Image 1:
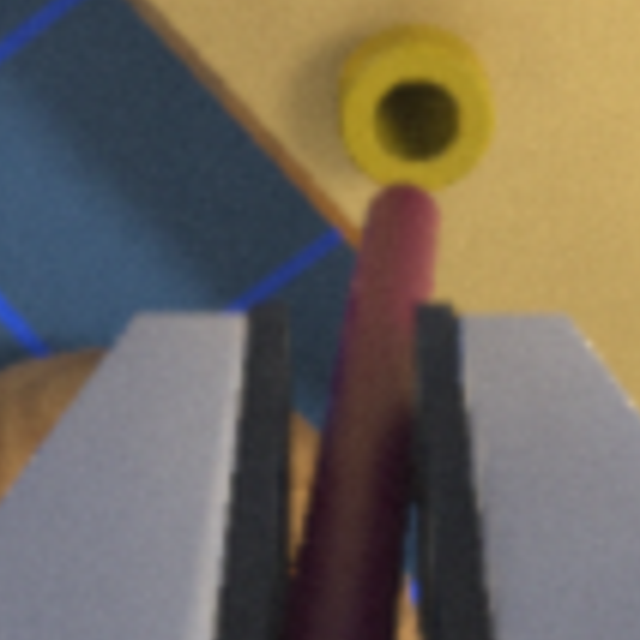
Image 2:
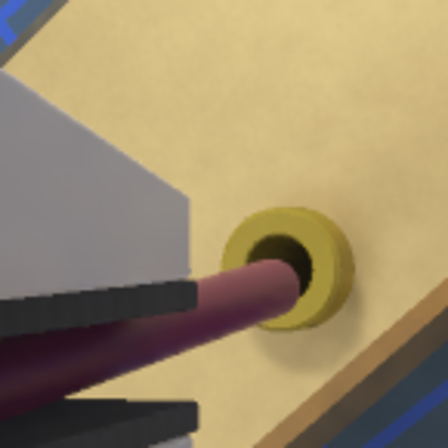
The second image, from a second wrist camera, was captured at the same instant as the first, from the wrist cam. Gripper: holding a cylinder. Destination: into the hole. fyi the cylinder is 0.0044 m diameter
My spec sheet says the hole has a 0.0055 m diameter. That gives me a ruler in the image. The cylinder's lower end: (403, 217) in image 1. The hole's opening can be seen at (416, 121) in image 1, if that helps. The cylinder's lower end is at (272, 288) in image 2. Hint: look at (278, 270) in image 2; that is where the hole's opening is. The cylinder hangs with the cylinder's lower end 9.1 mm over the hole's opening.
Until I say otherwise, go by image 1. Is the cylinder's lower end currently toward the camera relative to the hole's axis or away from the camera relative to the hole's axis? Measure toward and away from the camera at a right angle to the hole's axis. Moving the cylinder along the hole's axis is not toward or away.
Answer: away
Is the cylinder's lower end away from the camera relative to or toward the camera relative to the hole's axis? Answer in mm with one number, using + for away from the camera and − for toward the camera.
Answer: 2
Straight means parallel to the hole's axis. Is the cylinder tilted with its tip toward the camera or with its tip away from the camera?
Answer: It's tilted 4° with its tip away from the camera.
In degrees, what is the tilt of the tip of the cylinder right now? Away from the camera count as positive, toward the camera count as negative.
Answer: +4°
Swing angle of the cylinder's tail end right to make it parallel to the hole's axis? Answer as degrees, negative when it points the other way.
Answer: 4
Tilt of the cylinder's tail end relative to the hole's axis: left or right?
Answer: left
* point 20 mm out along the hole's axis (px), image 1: (429, 261)
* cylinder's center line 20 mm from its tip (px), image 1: (380, 366)
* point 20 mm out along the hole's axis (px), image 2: (190, 278)
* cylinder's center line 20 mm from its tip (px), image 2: (158, 325)
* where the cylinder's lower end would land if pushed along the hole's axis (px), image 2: (307, 283)
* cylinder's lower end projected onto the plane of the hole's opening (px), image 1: (399, 157)
